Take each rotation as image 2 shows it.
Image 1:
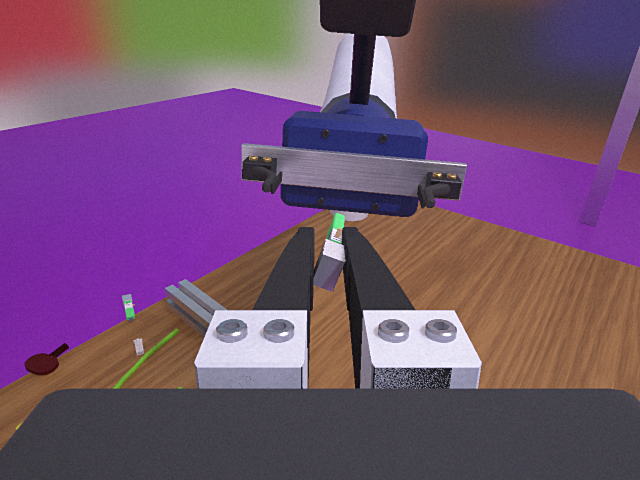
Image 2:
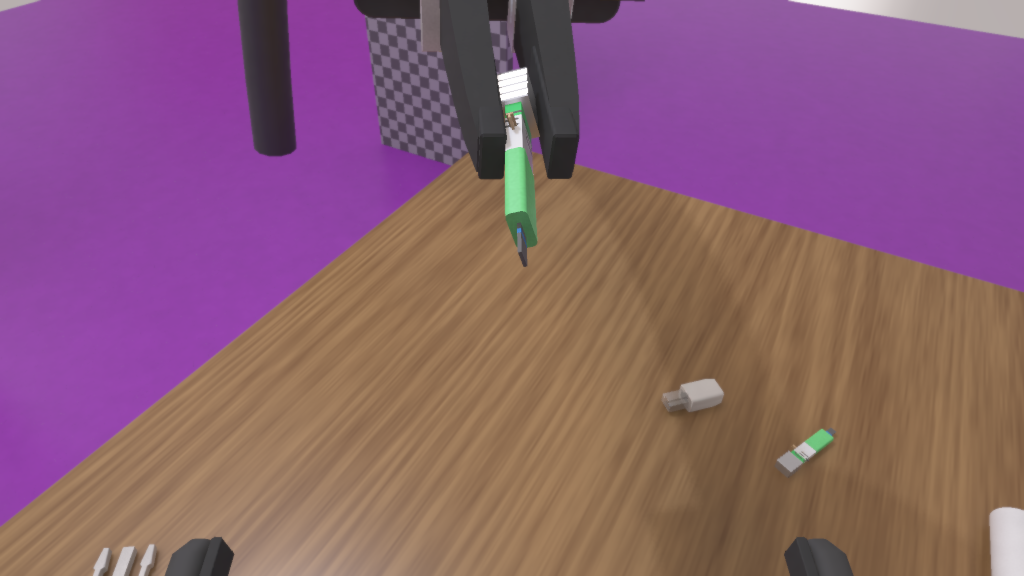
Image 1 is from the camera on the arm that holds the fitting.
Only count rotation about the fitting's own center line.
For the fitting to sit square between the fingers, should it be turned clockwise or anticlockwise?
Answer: Clockwise
